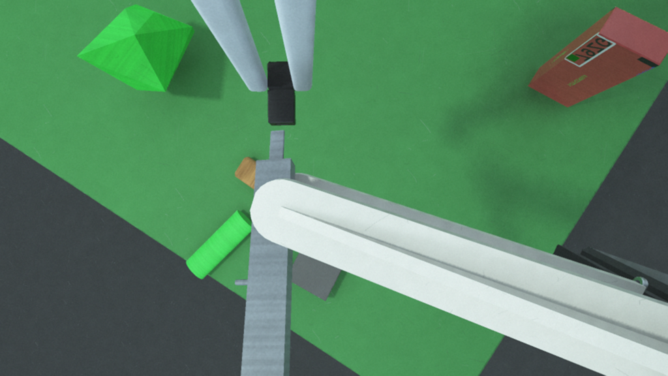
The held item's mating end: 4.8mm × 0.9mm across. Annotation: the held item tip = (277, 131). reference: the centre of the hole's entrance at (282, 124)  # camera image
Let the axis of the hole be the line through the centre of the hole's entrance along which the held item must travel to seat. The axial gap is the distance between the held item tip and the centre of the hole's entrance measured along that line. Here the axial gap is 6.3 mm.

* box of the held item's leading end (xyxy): [270, 129, 284, 132]
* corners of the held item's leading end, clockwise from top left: (270, 131), (284, 129), (284, 131), (271, 132)
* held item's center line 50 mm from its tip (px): (270, 285)
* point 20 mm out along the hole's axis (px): (282, 174)
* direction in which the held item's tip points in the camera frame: [-0.02, -0.94, 0.35]
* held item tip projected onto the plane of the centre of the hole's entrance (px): (277, 112)
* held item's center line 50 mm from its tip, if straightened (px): (279, 280)
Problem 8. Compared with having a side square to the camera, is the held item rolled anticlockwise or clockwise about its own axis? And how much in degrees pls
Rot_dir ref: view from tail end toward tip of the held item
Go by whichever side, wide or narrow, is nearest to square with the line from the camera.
Can't tell exactly from this view: somewhere between 5.0° clockwise and 28.0° anticlockwise. A closer look or another angle would help.
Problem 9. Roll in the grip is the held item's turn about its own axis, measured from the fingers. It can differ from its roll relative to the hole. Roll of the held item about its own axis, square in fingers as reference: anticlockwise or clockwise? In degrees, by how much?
Can't tell exactly from this view: probably between 11.0° clockwise and 21.0° anticlockwise. I'd look again from closer, or from another side.
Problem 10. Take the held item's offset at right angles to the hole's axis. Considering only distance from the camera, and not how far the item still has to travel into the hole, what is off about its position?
It is too close to the camera
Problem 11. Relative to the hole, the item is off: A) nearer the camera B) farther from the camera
A
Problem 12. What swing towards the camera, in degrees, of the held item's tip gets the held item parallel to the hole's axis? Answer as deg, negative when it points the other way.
+20.5
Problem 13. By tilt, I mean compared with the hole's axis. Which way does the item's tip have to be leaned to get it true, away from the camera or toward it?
Toward
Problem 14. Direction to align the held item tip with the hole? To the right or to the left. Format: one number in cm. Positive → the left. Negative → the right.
-0.16
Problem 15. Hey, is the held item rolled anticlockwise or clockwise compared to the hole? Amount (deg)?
Unclear from this view: probably between 18.0° clockwise and 14.0° anticlockwise. A closer look or another angle would help.
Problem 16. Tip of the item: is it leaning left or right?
Right.
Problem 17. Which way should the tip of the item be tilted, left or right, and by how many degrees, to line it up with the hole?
Left, 3.0 degrees
